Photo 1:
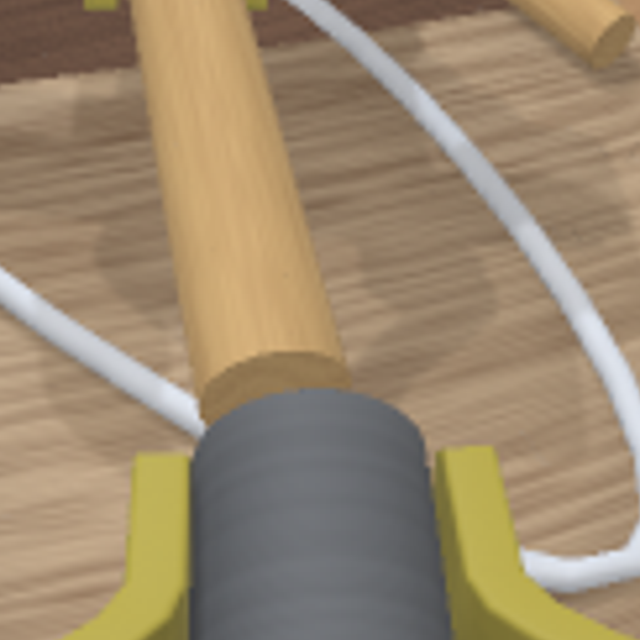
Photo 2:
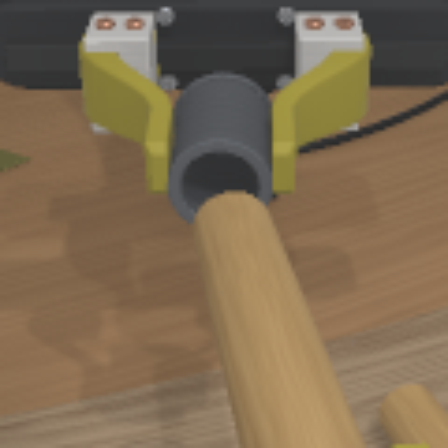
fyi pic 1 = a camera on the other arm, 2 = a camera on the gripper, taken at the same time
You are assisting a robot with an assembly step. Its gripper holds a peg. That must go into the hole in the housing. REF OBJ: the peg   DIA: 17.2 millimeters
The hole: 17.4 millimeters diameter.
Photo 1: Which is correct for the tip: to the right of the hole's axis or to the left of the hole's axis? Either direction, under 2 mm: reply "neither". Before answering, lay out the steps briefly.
Tip at (275, 398), hole at (309, 461)
Gap along the axis ≈ 11.8 mm
Pushed straight in, it lands at (278, 481)
Its miss has a component of 31.4 px to the left
Scale that way ≈ 9.84 px/mm
Offset = 31.4 / 9.84 = 3.2 mm
Answer: left
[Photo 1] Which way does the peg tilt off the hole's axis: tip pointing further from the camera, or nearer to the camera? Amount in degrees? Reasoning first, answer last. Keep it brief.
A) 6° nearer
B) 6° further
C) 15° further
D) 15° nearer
Tip at (275, 398)
50 mm back along its center line: (209, 106)
If it were straight, that would be at (263, 129)
The difference has a component of 29.4 px nearer to the camera
At about 5.8 px/mm, that's 29.4 / 5.8 = 5.1 mm
Its rear end leans asin(5.1 / 50) = 6° that way, so its tip points further from the camera
Answer: B
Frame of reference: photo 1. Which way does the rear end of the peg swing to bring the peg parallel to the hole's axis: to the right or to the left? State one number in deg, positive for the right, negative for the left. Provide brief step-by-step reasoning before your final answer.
Tip at (275, 398)
50 mm back along its center line: (209, 106)
If it were straight, that would be at (263, 129)
The difference has a component of 51.5 px to the left
At about 7.24 px/mm, that's 51.5 / 7.24 = 7.1 mm
Its rear end leans asin(7.1 / 50) = 8° that way, so its tip points to the right
Answer: 8
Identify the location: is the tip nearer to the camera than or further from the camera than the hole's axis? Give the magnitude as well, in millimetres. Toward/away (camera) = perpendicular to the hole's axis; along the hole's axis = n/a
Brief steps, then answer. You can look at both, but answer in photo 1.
Photo 1: tip at (275, 398), hole at (309, 461)
Photo 2: tip at (232, 228), hole at (219, 188)
Let g be the gap along the axis, d the offset away from photo 1's camera, and s the offset to the right in photo 1
s ≈ -3.2 mm
In photo 1 it looks 7.3 mm out along the axis: 0.78 g - 0.62 d - 0.01 s = 7.3
In photo 2 it looks 8.4 mm out along the axis: 0.48 g + 0.88 d = 8.4
Solving: g = 11.8 mm, d = 3.1 mm
Answer: further, 3.1 mm
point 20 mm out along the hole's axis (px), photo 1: (300, 324)
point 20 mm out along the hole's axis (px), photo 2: (216, 235)
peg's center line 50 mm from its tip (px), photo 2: (272, 356)
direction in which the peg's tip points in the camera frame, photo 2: [-0.16, -0.24, 0.96]
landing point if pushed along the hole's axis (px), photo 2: (233, 201)
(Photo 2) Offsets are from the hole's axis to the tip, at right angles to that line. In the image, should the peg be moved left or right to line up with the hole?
Left
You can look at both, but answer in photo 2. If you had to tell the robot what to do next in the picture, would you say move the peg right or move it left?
I'd say move it left.
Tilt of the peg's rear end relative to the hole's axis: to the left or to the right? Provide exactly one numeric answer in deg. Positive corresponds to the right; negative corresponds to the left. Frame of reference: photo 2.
8
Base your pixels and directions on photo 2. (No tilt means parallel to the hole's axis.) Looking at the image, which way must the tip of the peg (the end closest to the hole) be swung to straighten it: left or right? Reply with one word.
right
